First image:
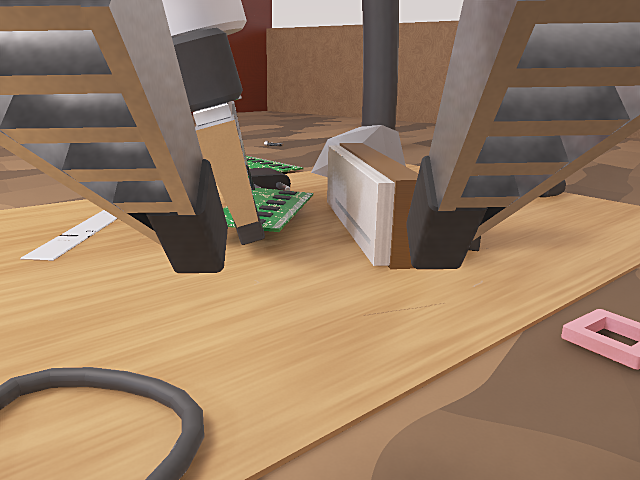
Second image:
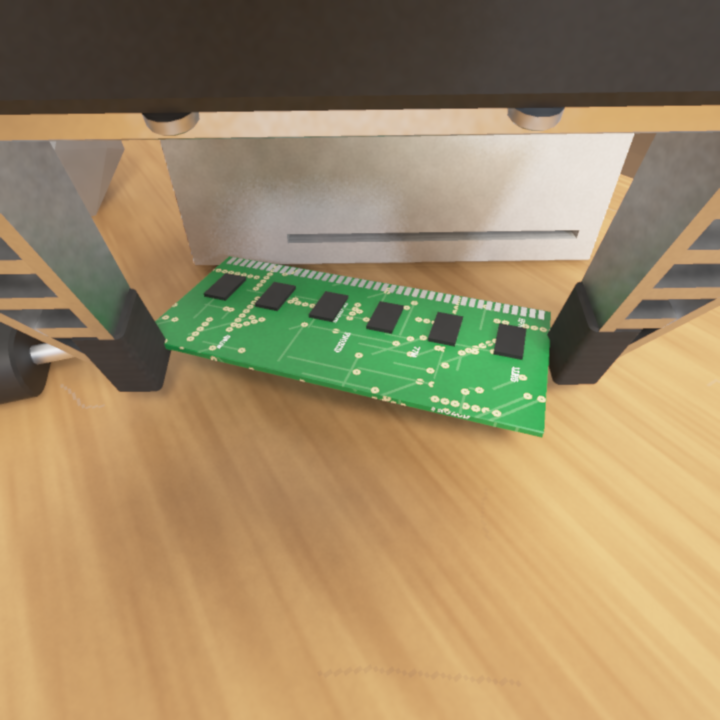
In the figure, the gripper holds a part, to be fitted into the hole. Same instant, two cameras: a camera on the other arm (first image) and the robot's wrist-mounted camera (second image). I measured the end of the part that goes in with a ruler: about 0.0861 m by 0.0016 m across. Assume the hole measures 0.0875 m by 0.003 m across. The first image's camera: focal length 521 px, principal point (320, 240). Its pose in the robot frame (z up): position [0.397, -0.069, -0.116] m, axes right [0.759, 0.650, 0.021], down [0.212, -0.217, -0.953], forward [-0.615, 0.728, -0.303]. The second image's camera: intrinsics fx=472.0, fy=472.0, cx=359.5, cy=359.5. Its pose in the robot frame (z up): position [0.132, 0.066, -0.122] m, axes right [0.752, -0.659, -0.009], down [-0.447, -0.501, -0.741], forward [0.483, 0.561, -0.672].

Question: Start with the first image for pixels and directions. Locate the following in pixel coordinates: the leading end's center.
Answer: (298, 209)

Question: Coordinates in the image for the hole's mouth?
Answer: (350, 218)

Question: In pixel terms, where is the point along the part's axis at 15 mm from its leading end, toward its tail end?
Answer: (273, 207)

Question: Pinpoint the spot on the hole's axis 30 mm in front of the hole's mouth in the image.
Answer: (295, 219)

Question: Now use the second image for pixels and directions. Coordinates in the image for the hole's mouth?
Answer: (433, 236)

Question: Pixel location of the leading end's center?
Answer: (376, 283)

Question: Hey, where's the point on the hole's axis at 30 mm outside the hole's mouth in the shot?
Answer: (448, 293)

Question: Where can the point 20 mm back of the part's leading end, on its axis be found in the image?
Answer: (350, 327)

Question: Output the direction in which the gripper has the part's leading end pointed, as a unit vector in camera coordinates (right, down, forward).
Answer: [0.32, -0.62, 0.72]

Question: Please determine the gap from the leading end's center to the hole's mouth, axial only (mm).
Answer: 26

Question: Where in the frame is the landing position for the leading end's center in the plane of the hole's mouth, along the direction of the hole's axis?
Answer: (372, 236)

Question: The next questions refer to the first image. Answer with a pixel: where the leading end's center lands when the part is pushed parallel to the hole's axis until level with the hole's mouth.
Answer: (343, 209)

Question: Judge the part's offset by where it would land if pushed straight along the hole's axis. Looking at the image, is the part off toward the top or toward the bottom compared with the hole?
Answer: It's off toward the top of the image.

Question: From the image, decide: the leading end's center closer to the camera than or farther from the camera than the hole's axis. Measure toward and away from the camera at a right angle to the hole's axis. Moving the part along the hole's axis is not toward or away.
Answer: Farther

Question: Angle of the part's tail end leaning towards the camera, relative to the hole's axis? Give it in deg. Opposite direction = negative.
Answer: -19

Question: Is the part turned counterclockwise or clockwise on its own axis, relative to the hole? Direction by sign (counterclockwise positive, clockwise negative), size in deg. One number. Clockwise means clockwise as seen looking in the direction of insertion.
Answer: 0

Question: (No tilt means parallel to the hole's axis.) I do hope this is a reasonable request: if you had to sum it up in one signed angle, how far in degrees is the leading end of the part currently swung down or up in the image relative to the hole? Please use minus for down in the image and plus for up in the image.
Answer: -7°

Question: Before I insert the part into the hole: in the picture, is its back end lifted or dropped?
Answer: Lifted

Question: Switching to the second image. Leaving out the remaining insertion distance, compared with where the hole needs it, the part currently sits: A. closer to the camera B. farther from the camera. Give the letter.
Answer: A

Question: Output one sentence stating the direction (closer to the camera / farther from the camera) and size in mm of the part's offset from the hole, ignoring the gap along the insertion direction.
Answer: The part is 4 mm closer to the camera.
